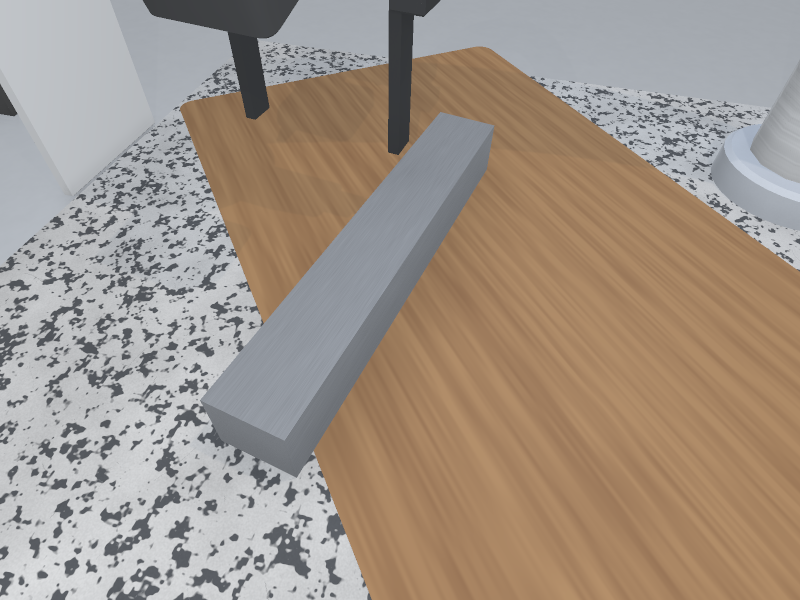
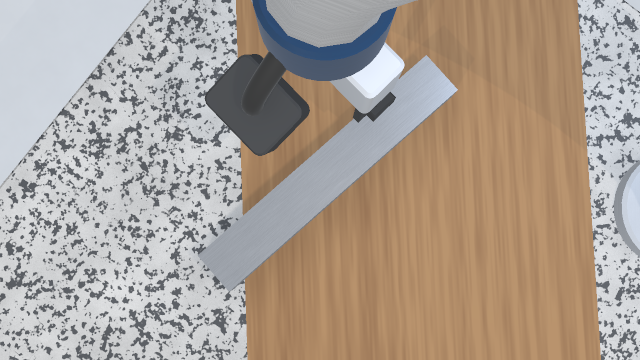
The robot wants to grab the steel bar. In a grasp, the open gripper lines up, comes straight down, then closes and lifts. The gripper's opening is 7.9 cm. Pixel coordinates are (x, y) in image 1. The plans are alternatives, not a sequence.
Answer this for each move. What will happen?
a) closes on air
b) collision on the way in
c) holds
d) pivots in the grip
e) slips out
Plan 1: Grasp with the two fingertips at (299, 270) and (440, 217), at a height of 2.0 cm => b
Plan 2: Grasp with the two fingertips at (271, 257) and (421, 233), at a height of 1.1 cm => b
